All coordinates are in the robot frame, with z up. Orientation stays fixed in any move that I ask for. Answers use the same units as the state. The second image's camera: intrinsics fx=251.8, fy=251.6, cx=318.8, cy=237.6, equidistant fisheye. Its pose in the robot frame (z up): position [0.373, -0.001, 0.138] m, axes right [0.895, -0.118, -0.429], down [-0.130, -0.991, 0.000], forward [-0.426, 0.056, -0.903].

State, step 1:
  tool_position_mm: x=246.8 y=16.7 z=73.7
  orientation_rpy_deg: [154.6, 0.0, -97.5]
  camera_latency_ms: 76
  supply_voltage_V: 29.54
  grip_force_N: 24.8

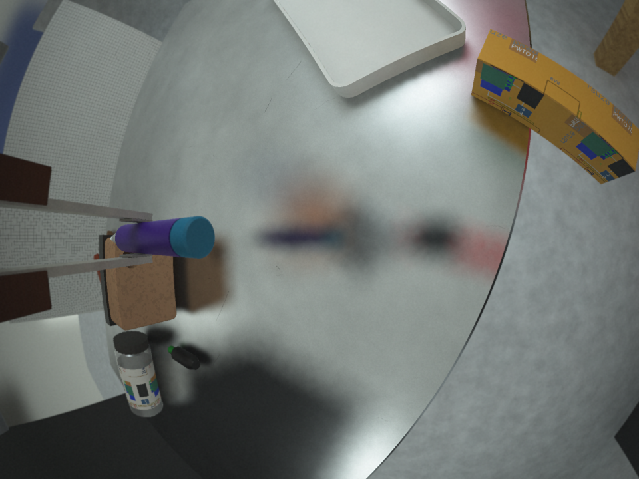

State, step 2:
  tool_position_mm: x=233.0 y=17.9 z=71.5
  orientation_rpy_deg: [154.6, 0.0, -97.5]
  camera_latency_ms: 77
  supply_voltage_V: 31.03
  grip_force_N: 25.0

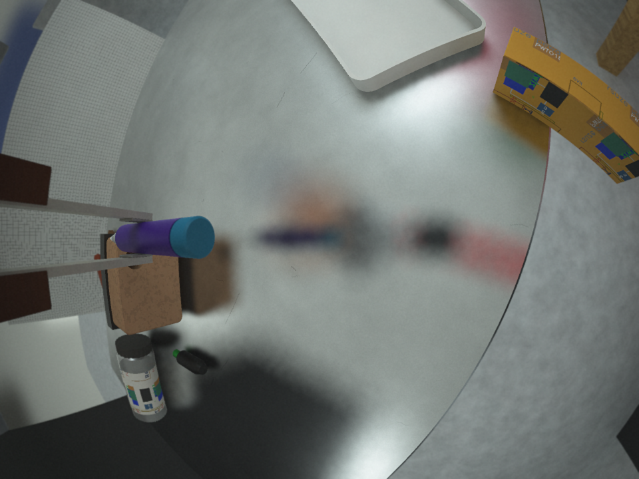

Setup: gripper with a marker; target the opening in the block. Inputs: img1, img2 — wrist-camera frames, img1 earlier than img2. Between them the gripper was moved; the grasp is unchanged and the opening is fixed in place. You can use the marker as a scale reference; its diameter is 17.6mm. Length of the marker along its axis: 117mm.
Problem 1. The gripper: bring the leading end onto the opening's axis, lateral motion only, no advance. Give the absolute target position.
x=230.9 y=2.1 z=48.9

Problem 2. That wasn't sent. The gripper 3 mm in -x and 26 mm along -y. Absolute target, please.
x=230.0 y=-8.1 z=71.5
